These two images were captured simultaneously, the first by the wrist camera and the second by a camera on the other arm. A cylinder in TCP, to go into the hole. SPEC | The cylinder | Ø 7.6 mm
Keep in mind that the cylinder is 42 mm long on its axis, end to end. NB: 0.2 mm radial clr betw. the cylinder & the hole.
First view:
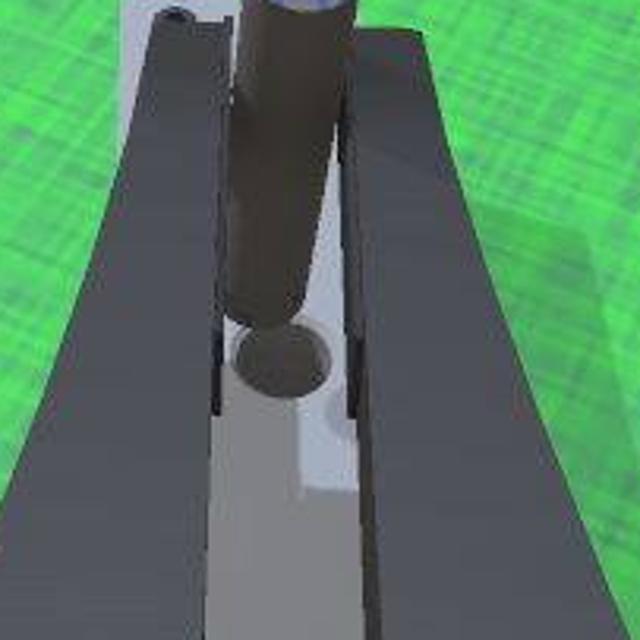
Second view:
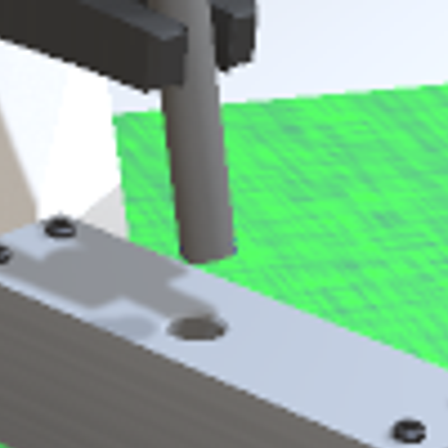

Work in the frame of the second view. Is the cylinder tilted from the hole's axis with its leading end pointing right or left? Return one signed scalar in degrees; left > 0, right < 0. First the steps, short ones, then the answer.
Leading end at (208,254)
30 mm back along its center line: (179,13)
If it were straight, that would be at (218,18)
The difference has a component of 38.9 px left
At about 7.94 px/mm, that's 38.9 / 7.94 = 4.9 mm
Its top leans asin(4.9 / 30) = 9° that way, so its leading end points right
Answer: -9

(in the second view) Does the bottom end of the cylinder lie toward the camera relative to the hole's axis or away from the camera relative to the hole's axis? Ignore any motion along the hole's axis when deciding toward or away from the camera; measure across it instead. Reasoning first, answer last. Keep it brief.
The second view: leading end at (208,254), hole at (195,326)
The first view: leading end at (259,287), hole at (284,354)
Let g be the gap along the axis, d the offset away from the second view's camera, and s the offset to the right in the second view
s ≈ 1.4 mm
In the second view it looks 9.1 mm out along the axis: 0.91 g + 0.41 d = 9.1
In the first view it looks 5.2 mm out along the axis: 0.62 g - 0.58 d + 0.53 s = 5.2
Solving: g = 9.1 mm, d = 2.0 mm
Answer: away

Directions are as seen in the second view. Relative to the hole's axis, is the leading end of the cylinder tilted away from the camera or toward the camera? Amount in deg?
toward, 6 degrees
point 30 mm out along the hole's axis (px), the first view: (303,98)
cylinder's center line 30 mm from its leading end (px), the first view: (289,74)
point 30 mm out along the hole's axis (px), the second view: (204,98)
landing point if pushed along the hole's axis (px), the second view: (206,320)
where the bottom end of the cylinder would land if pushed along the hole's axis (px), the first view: (255,358)
